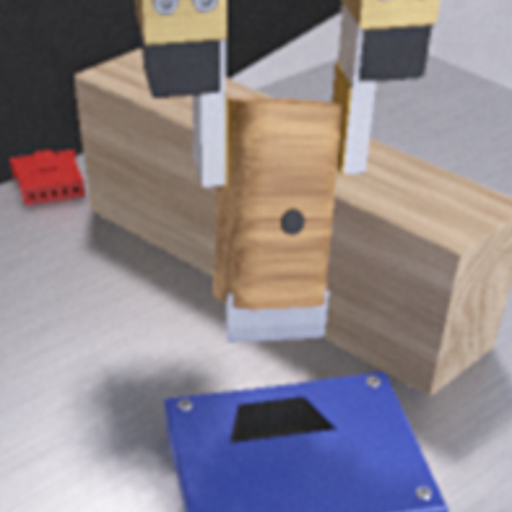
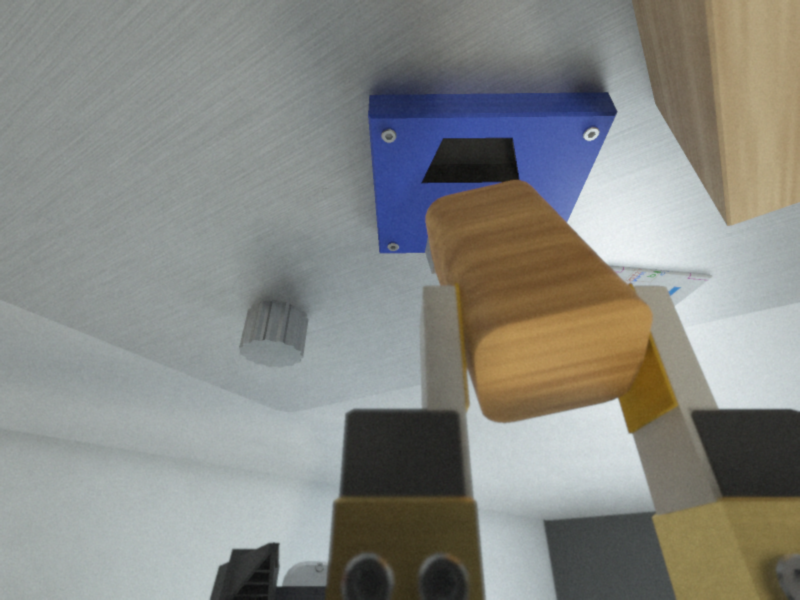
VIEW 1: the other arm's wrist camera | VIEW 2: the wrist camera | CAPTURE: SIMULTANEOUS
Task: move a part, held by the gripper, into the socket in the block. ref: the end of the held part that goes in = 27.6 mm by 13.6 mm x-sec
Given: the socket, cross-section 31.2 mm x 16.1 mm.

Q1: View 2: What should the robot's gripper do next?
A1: Swing the part's tail end 11° to the left and 18° further from the camera, pivoting on its tip. Turn it 9° clockwise, as seen from its tail end. Move the part 2.3 mm to the right and 4.6 mm further from the camera. Then slide it straight in.
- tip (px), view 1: (265, 333)
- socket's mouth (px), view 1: (277, 418)
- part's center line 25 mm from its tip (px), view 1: (272, 233)
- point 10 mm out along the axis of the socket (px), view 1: (278, 389)
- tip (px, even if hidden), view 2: (472, 215)
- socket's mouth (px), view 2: (473, 161)
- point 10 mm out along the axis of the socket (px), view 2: (477, 184)
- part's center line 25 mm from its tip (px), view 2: (502, 266)
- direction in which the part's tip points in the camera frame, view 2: [-0.11, -0.59, 0.80]
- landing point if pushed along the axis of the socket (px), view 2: (464, 150)
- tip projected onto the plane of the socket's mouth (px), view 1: (262, 410)
